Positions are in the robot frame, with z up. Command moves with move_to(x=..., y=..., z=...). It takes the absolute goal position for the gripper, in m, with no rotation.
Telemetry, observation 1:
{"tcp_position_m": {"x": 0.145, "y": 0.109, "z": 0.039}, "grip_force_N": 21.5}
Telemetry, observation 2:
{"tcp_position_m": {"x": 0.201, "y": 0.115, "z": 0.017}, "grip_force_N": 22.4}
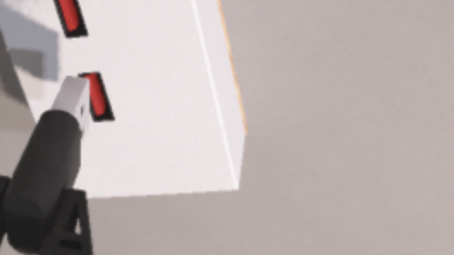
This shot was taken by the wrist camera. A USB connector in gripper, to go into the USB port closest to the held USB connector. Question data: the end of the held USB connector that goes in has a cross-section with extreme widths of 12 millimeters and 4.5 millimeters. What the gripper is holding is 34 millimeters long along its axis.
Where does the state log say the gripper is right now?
{"x": 0.201, "y": 0.115, "z": 0.017}
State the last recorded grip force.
22.4 N
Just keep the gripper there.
move_to(x=0.201, y=0.115, z=0.017)
